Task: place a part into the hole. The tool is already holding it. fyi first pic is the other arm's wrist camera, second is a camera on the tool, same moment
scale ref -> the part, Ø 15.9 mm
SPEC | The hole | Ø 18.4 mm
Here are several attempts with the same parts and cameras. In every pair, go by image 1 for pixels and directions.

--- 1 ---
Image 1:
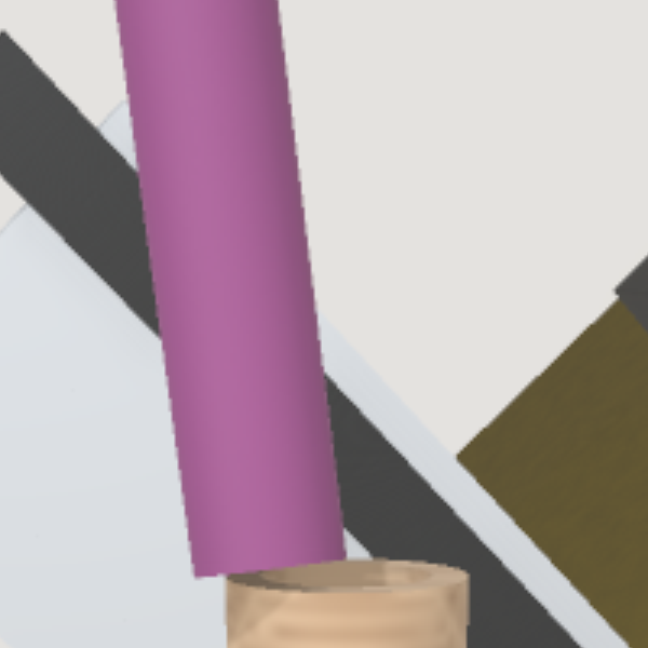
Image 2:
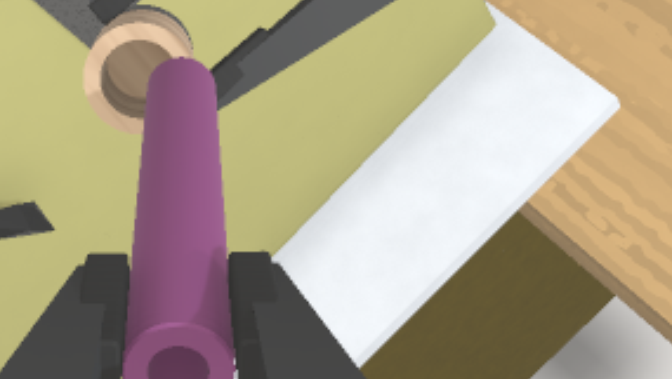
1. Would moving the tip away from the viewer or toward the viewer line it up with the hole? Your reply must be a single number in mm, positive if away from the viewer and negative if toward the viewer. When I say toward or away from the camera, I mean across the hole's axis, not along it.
6
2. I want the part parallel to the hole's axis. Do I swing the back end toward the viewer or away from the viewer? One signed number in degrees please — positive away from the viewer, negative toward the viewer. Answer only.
-7
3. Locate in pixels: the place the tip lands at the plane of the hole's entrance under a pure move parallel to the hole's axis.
(270, 582)

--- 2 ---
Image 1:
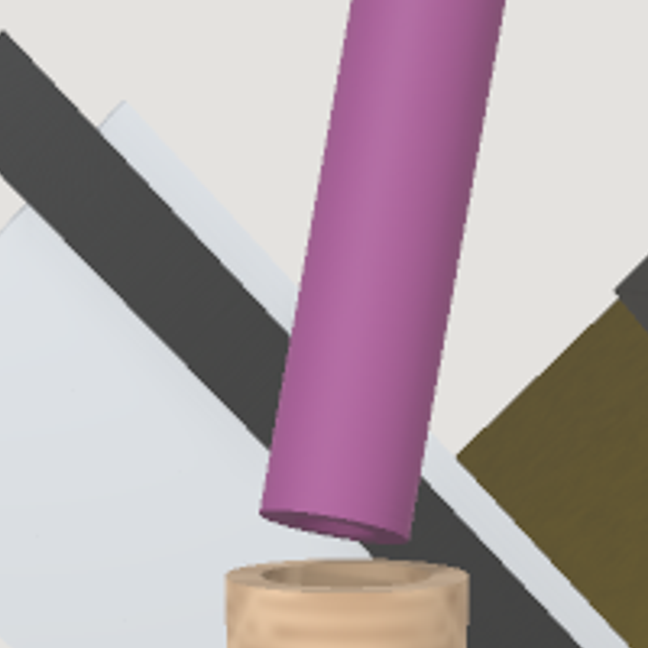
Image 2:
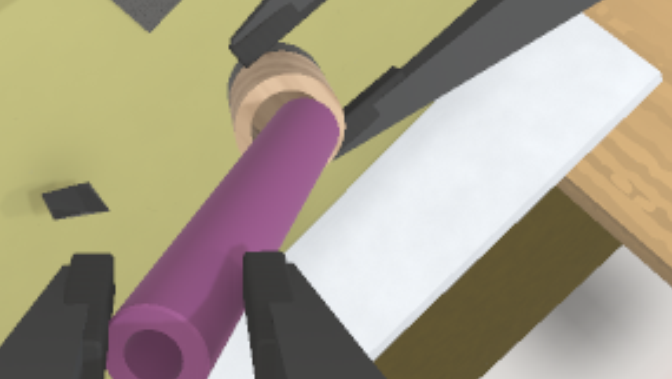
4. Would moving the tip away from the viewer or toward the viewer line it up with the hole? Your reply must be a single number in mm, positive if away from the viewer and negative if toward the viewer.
3
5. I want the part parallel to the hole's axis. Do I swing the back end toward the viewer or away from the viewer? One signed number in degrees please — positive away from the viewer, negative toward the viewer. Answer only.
-14
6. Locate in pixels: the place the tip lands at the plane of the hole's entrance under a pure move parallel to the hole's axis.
(334, 578)

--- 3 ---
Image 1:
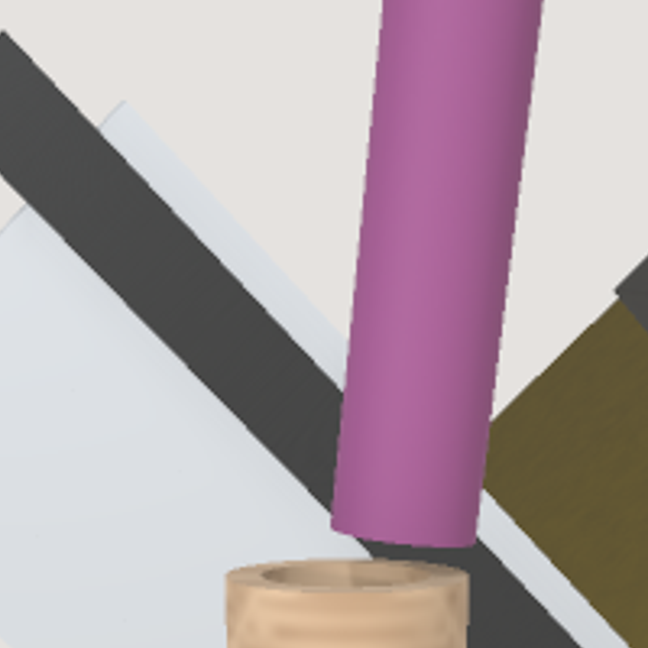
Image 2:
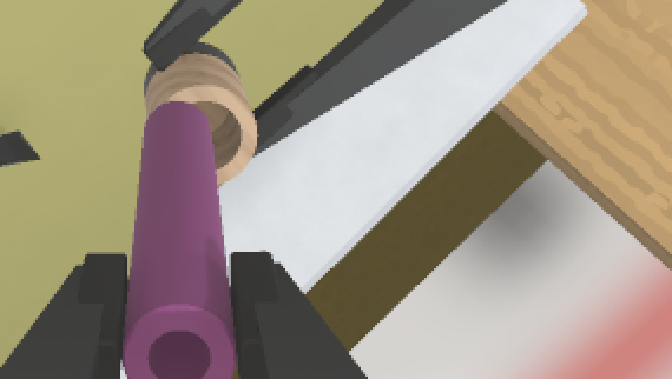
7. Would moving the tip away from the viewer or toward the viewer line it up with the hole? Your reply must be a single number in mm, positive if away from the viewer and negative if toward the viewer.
-3
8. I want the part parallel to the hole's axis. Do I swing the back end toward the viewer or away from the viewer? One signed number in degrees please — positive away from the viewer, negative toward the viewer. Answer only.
0
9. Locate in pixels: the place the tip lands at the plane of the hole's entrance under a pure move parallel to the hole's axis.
(402, 570)

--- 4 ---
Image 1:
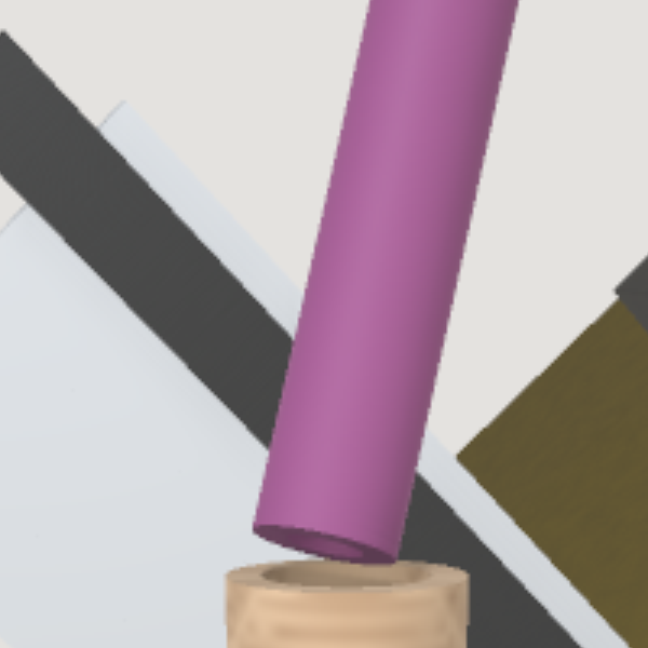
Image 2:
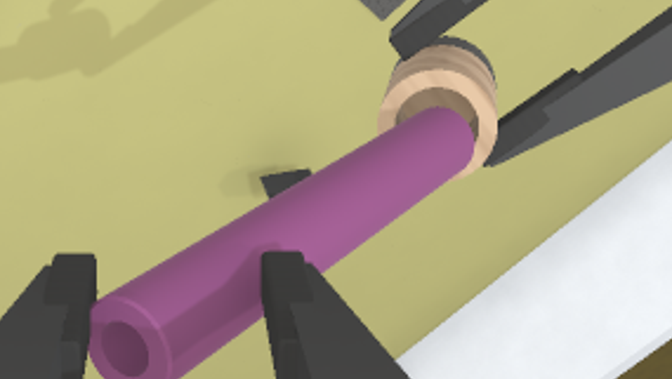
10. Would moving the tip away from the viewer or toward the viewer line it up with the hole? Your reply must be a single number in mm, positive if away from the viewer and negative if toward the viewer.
-1
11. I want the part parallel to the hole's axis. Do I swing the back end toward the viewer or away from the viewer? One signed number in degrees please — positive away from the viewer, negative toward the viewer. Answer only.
-17
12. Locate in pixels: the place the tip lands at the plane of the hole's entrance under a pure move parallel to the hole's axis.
(324, 573)

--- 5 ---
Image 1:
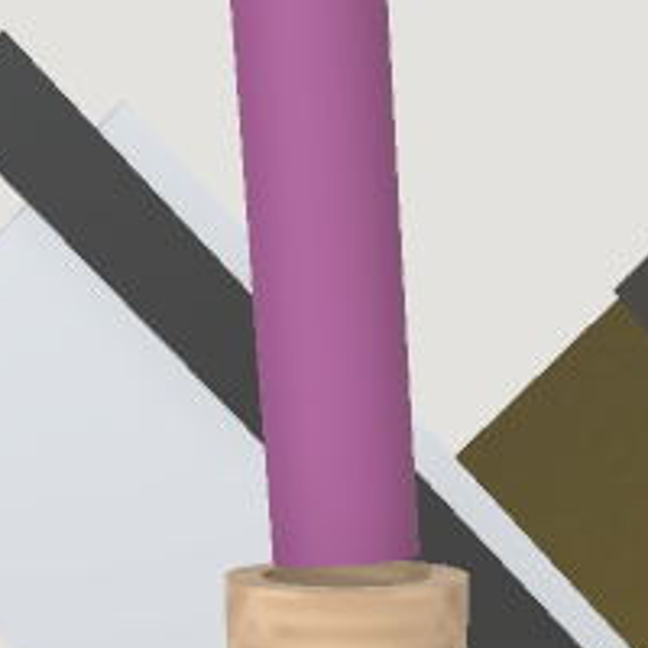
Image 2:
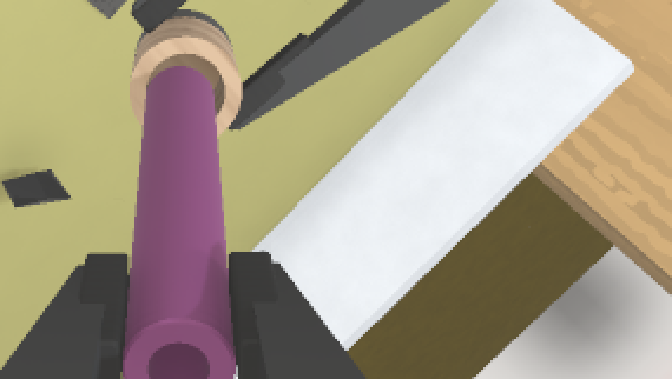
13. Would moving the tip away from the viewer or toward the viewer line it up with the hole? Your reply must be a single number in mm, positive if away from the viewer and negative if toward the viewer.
-2
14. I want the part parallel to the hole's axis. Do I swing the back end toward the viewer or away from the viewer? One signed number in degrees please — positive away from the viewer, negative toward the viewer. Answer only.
-4
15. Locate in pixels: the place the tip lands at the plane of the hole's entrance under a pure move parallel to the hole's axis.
(346, 572)

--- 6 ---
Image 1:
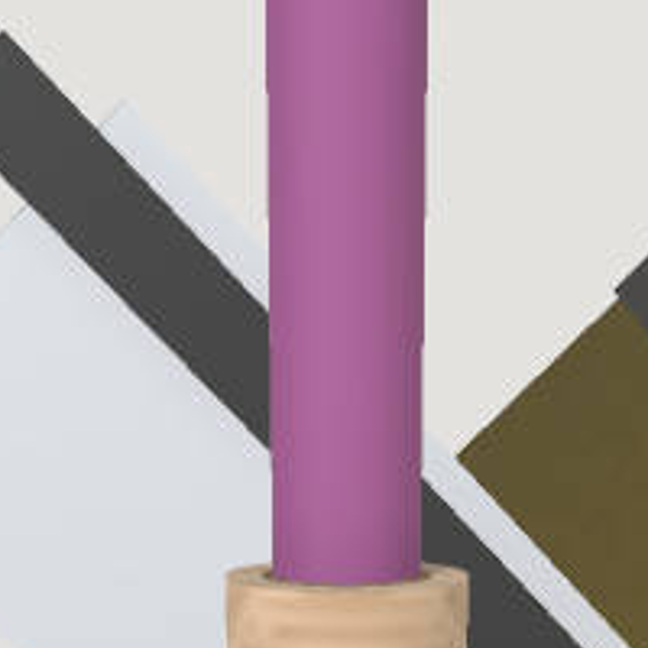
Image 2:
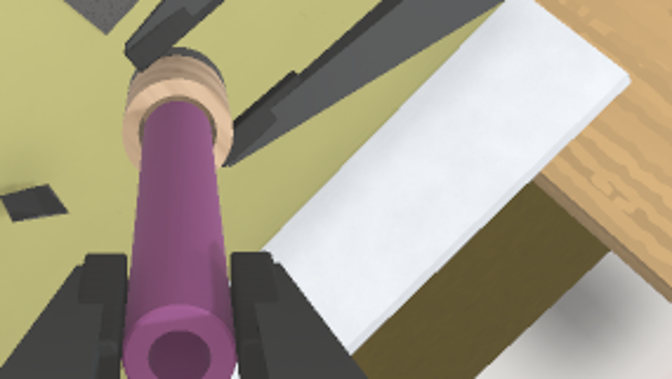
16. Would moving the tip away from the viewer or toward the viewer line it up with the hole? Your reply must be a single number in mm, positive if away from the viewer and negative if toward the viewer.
0
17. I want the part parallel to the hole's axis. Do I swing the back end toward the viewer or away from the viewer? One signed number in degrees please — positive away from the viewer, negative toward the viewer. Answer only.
0
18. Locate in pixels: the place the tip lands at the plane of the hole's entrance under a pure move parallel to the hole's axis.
(346, 574)
